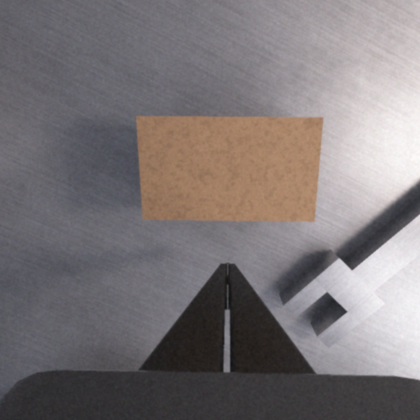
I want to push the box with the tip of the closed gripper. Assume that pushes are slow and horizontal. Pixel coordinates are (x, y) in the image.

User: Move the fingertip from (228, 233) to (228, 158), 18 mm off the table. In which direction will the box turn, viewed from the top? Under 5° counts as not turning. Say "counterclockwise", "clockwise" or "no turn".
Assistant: no turn
